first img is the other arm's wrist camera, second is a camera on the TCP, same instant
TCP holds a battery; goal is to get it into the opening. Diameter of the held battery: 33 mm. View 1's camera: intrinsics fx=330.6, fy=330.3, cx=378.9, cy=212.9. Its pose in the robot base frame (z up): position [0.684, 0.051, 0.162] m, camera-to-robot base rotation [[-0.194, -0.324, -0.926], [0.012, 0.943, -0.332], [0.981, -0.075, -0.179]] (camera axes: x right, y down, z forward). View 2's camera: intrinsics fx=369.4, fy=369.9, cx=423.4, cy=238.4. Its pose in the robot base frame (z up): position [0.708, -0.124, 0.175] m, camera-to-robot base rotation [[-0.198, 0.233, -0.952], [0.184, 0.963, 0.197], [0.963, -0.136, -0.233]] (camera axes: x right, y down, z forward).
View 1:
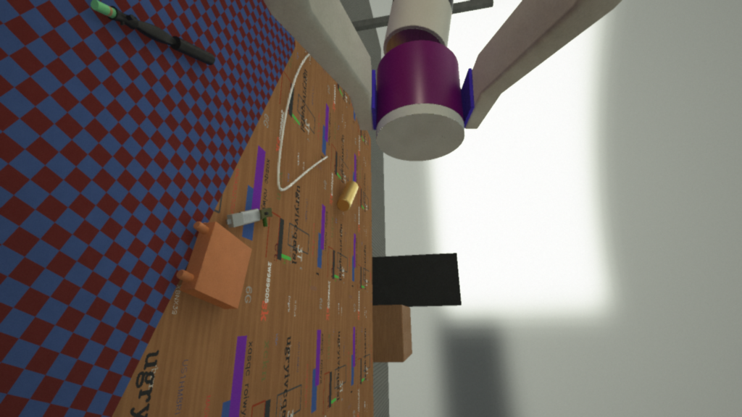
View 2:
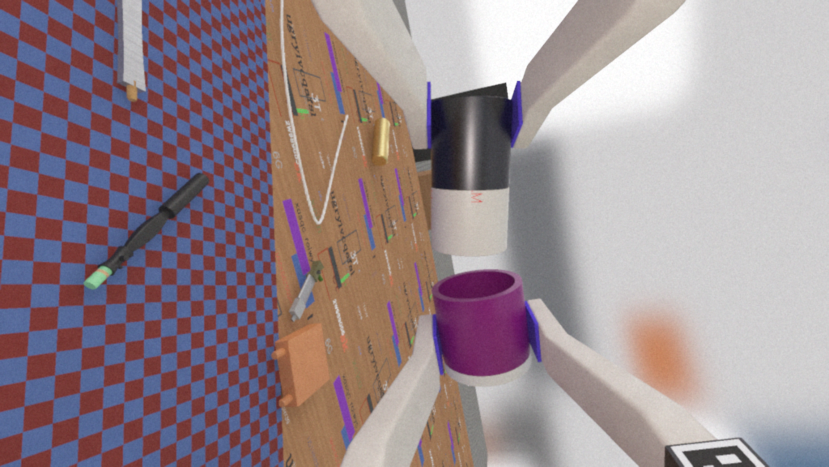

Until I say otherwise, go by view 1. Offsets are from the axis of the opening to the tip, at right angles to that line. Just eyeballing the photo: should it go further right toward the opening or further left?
It should go further right.
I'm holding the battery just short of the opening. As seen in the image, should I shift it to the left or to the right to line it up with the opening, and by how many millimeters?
To the right, 1.1 mm
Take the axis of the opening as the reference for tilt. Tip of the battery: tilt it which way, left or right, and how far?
9.2° to the right
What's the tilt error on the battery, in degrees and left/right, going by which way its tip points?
9.2° left
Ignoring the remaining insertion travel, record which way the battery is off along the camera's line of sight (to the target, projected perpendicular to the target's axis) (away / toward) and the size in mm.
Away, 3.2 mm
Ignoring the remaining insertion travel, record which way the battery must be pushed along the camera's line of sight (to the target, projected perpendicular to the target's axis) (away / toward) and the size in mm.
Toward, 3.2 mm
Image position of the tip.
(414, 52)
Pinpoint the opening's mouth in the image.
(417, 73)
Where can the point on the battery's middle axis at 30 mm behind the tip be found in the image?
(421, 9)
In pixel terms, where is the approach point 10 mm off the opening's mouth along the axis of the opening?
(416, 57)
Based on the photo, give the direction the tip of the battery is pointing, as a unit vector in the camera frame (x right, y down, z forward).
[-0.17, 0.94, -0.31]
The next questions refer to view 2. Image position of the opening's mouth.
(475, 283)
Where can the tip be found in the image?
(468, 247)
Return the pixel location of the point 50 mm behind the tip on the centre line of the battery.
(470, 129)
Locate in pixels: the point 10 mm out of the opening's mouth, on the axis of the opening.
(472, 262)
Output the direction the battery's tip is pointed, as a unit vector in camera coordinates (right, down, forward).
[0.01, 0.97, 0.22]
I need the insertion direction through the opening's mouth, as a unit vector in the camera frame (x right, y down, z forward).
[0.17, 0.97, 0.20]
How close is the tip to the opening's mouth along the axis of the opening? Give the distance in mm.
16.2 mm
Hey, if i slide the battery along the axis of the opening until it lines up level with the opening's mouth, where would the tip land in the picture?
(473, 281)
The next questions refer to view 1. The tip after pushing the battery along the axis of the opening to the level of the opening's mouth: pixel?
(415, 78)
